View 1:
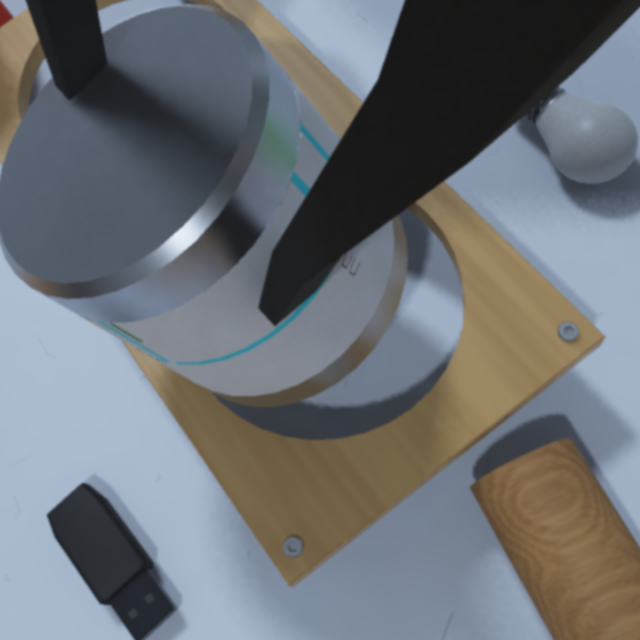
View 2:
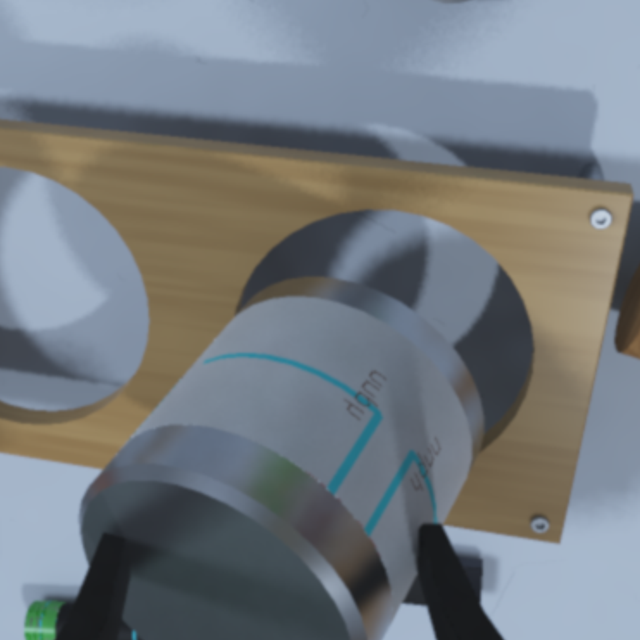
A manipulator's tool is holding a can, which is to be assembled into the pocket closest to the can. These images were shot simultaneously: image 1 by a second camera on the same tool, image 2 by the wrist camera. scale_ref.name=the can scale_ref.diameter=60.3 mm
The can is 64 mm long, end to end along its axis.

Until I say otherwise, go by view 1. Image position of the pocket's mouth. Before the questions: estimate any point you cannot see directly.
x=316, y=297

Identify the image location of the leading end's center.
x=285, y=282

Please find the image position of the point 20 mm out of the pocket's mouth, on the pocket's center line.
x=306, y=266

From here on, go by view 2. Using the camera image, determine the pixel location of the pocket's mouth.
x=378, y=352

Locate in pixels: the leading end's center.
x=353, y=388

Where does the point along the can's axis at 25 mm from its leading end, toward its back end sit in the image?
x=304, y=461

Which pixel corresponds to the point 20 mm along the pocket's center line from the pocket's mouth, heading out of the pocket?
x=368, y=394

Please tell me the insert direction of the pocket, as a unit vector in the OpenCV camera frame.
[0.23, -0.43, 0.87]

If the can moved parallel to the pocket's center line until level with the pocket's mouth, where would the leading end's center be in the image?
x=359, y=367

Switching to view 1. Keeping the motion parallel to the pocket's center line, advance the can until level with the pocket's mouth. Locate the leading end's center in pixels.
x=291, y=296

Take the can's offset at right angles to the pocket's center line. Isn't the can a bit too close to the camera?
No

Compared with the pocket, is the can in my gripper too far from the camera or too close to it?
It's too far from the camera.

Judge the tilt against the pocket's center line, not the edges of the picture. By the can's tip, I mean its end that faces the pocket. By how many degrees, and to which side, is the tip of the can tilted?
17° to the right

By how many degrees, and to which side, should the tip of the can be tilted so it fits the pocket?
17° to the left

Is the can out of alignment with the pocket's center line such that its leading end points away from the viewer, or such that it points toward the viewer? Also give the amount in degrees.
11° toward

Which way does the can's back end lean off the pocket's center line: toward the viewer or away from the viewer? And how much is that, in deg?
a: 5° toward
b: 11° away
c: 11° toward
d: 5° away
b

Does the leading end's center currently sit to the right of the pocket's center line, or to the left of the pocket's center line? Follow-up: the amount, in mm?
5.7 mm left

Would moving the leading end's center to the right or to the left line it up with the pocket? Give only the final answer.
right
